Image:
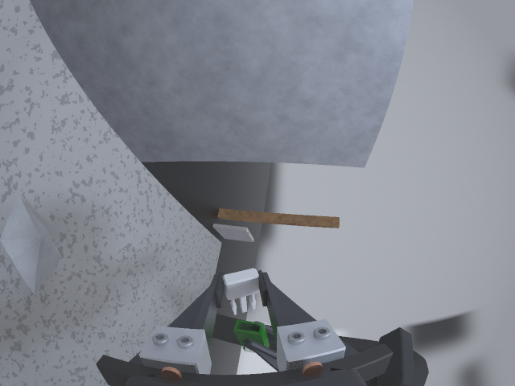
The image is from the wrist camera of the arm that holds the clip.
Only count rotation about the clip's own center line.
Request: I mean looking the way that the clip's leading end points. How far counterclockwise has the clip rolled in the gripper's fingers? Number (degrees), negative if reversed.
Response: 14.9
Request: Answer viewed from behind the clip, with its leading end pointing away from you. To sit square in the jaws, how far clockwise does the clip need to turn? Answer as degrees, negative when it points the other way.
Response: 14.9
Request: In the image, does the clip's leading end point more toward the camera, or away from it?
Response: away
